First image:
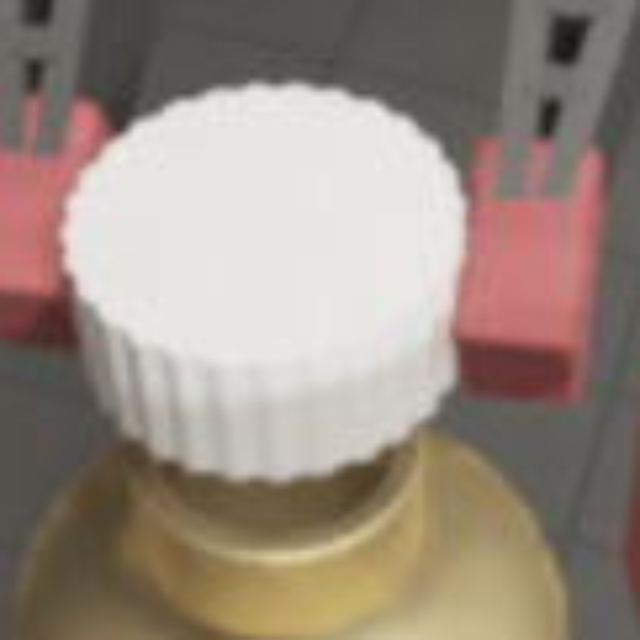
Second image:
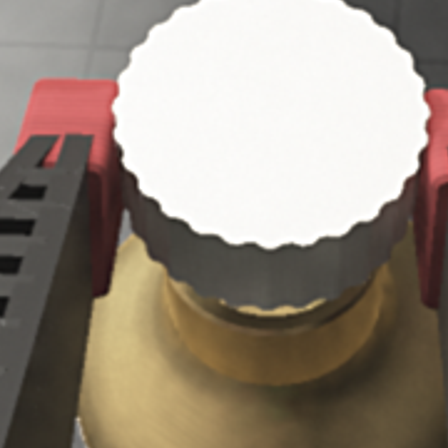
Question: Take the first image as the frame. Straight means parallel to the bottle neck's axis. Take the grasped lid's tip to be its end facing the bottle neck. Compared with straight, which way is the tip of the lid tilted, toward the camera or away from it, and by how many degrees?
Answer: Toward the camera, 3°
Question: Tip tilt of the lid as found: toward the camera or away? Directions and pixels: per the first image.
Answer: As found, the tip is tilted 3° toward the camera.
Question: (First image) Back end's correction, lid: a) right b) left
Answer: a
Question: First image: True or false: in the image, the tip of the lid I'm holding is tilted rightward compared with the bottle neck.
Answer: True
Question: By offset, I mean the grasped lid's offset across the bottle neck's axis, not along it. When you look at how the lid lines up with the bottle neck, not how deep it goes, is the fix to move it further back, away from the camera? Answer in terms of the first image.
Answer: No
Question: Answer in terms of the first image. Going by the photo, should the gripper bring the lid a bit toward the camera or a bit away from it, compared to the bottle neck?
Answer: A bit toward the camera, 1 mm.
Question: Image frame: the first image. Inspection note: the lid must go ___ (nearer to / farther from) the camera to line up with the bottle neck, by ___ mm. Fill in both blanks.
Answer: Nearer to, 1 mm
